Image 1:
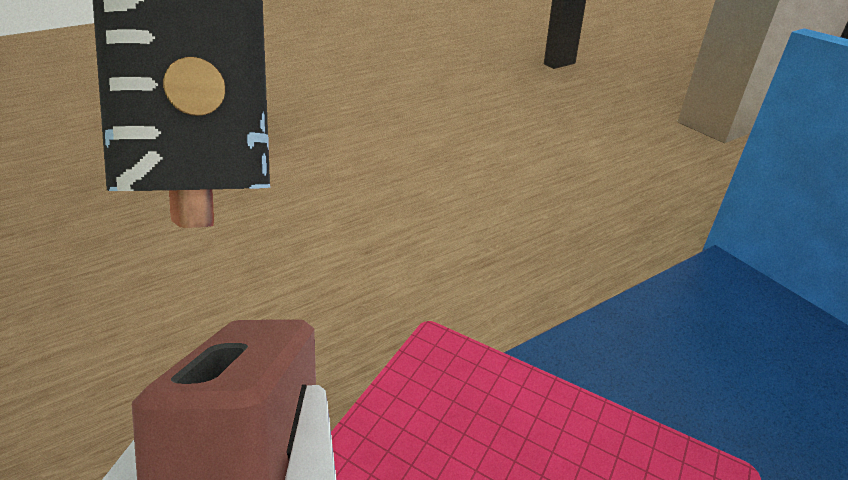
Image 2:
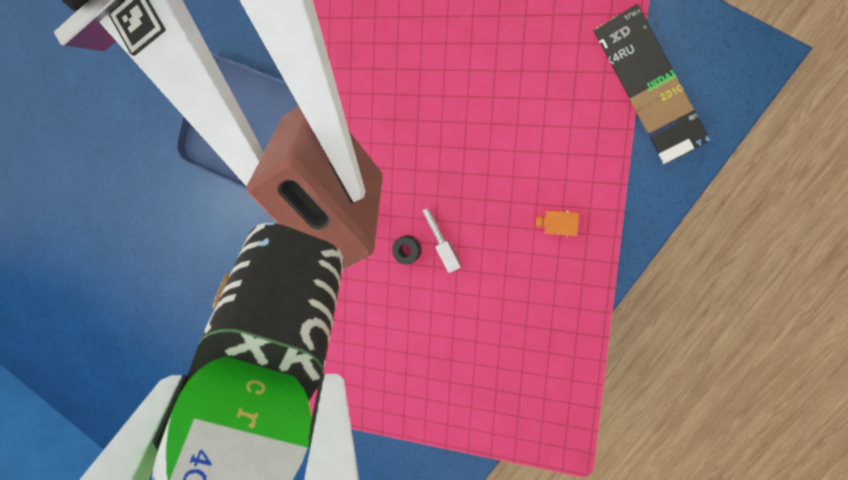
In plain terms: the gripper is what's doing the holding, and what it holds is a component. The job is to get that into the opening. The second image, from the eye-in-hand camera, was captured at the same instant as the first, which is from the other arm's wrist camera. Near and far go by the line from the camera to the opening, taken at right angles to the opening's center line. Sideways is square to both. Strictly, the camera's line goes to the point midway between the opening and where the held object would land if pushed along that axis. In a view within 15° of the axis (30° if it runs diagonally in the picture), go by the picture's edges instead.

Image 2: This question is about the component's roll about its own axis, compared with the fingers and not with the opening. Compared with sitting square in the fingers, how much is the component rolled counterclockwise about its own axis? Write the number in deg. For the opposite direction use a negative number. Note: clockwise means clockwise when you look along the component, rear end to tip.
-27
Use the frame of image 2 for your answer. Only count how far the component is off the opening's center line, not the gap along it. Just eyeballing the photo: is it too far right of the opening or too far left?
It's too far right.
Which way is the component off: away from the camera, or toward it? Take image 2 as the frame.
toward
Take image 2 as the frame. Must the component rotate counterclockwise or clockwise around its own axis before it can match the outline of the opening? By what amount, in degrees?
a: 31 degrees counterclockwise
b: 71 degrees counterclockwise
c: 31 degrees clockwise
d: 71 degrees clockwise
c
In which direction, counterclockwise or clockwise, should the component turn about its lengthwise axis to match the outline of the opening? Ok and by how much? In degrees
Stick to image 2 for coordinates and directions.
31 degrees clockwise
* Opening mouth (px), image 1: [212, 361]
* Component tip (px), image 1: [191, 223]
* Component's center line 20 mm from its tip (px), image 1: [185, 110]
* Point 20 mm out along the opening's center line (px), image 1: [206, 254]
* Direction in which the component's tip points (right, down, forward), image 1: [0.01, 0.99, 0.11]
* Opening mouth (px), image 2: [304, 205]
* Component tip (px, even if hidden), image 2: [294, 252]
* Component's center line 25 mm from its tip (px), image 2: [274, 316]
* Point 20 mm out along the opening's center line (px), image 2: [291, 243]
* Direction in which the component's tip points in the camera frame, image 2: [0.00, -0.59, 0.81]
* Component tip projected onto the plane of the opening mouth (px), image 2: [310, 201]
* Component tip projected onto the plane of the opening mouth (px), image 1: [199, 361]
